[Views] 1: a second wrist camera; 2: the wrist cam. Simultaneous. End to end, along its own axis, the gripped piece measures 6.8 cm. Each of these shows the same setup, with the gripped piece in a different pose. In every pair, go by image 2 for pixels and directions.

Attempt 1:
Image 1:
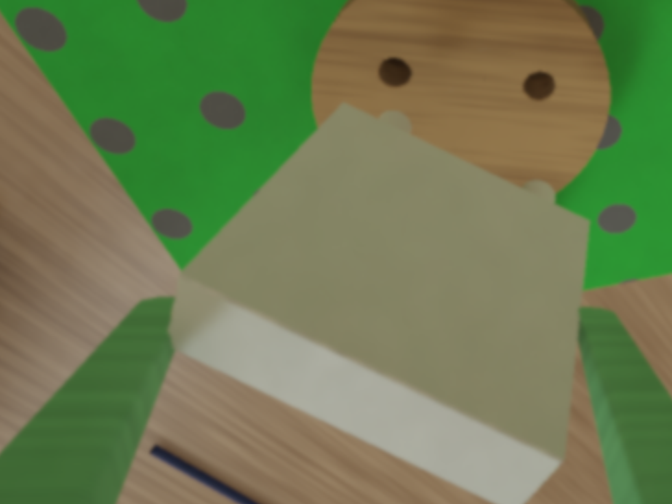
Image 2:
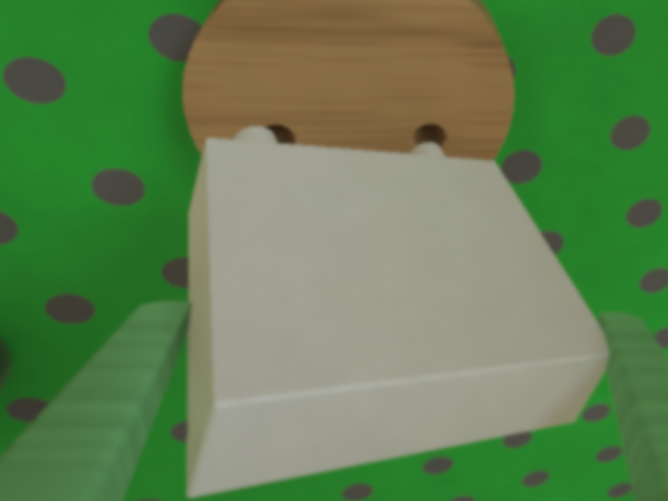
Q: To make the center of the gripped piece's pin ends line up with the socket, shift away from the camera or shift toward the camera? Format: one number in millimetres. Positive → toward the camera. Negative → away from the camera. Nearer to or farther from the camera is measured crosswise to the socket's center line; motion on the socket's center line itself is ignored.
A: -11.5
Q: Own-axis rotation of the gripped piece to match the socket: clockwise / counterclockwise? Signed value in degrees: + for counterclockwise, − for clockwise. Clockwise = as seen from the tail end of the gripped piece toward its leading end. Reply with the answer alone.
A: 16
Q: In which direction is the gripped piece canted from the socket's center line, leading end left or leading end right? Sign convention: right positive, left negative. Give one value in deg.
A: -13
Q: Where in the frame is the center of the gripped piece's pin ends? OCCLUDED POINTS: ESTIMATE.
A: (345, 149)

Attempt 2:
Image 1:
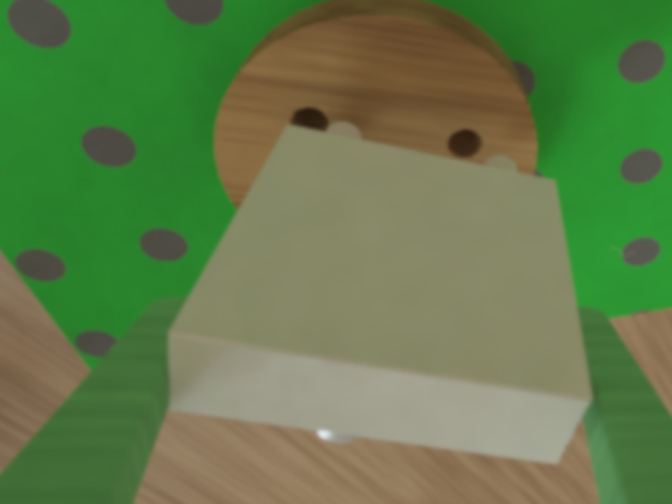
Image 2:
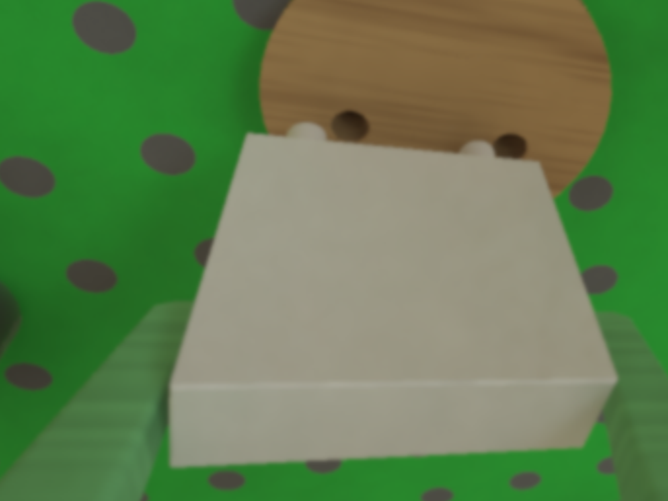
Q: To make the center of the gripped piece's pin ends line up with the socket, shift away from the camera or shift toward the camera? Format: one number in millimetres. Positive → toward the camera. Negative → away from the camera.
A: -1.1
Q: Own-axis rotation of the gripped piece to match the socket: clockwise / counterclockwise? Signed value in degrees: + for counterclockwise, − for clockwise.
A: 2
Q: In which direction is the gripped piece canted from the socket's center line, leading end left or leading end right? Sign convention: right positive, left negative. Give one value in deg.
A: -5
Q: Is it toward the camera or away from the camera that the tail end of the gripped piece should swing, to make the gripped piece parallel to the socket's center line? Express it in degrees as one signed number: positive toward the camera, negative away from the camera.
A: 1
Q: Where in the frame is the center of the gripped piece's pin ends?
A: (394, 145)

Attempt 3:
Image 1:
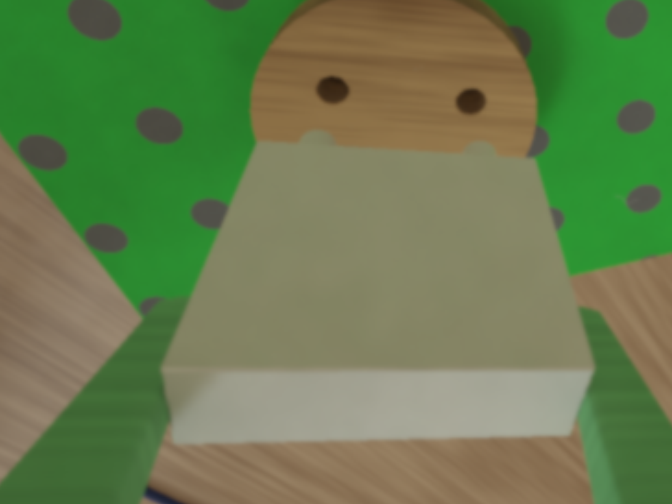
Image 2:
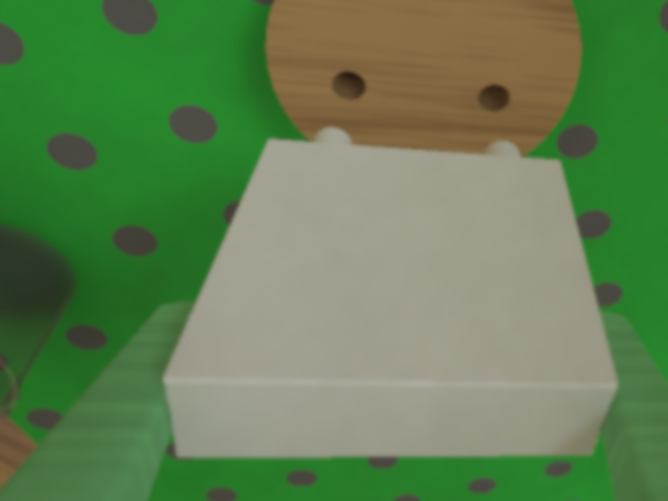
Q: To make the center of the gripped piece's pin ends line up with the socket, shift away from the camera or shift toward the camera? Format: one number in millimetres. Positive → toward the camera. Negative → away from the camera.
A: 0.0
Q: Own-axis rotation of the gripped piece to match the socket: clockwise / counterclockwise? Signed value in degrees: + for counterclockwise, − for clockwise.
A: 0
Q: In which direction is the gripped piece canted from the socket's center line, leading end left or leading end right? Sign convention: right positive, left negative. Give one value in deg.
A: 0
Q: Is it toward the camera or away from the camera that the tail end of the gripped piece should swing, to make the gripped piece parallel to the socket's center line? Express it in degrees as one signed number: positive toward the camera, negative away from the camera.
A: 0
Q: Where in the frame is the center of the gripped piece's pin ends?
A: (418, 148)

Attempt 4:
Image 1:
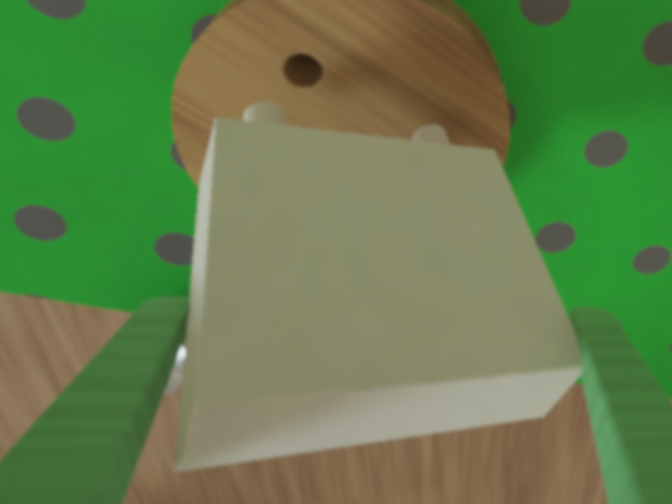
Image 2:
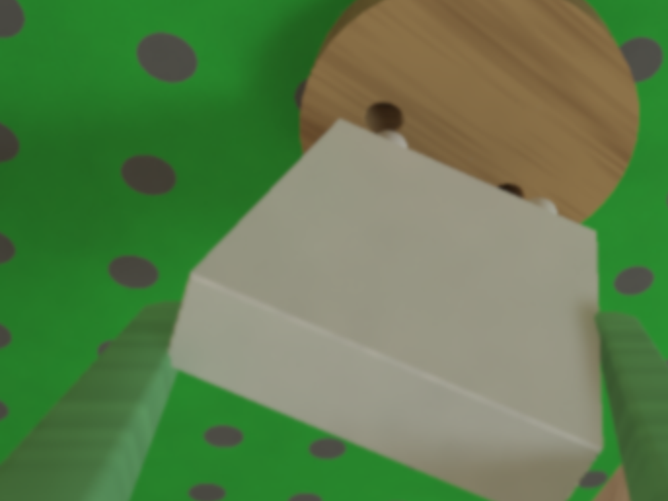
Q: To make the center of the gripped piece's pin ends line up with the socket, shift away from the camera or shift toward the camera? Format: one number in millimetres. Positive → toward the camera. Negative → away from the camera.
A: 1.2
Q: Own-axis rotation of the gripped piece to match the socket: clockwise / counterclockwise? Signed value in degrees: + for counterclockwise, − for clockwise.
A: -19
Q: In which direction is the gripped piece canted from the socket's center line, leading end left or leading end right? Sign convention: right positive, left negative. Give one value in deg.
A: 12
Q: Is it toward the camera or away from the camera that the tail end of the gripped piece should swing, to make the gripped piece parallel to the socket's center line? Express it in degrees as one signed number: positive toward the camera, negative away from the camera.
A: -10
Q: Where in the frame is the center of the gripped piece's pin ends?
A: (465, 179)

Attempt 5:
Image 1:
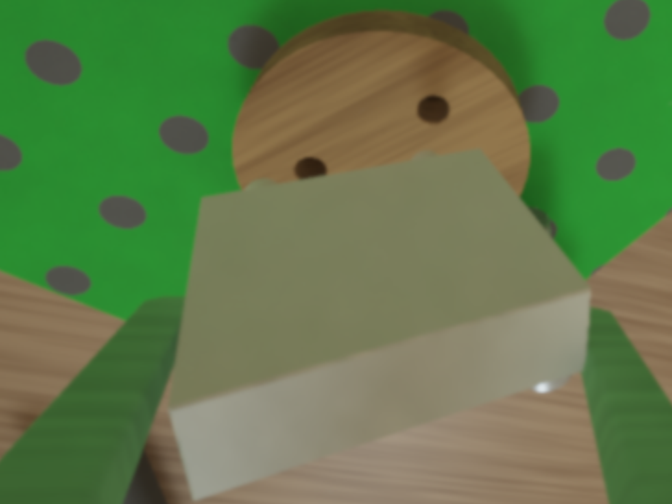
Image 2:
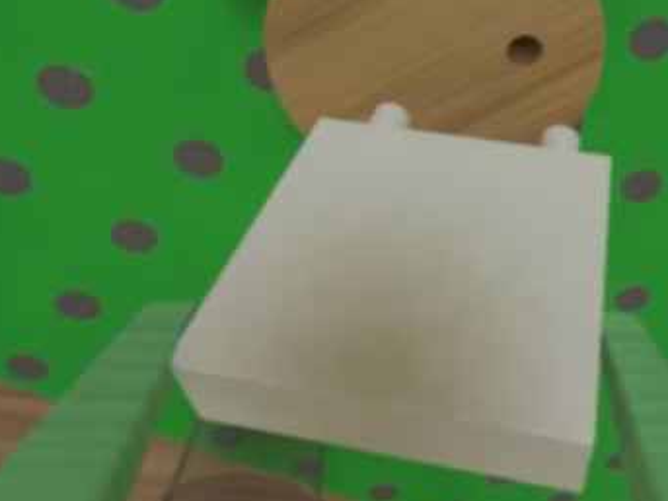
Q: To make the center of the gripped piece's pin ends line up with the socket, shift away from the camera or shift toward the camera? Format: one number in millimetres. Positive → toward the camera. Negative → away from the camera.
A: 1.1
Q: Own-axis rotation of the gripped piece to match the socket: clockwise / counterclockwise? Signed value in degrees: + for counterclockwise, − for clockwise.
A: 29
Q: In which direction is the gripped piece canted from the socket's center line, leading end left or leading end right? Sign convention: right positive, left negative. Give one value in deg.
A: 15
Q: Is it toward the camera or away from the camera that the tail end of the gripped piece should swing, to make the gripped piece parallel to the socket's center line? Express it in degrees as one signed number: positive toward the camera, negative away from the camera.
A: 8
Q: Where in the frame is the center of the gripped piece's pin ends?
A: (475, 126)

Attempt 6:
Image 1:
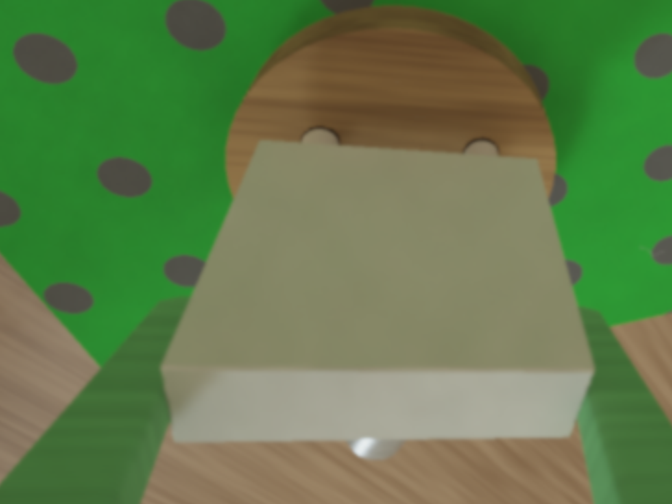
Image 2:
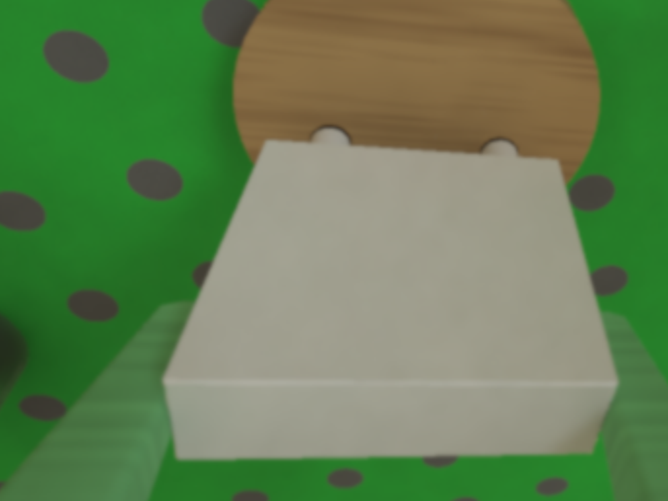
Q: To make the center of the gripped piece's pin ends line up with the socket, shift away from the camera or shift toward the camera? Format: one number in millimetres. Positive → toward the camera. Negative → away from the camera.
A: 0.0
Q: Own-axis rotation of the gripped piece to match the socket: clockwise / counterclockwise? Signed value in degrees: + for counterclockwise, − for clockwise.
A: 0
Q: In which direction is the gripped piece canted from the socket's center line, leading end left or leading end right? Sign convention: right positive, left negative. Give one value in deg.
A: 0
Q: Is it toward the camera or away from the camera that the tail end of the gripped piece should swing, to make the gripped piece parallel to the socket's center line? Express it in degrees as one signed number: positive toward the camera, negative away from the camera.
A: 0
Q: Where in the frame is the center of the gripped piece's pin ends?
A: (416, 148)
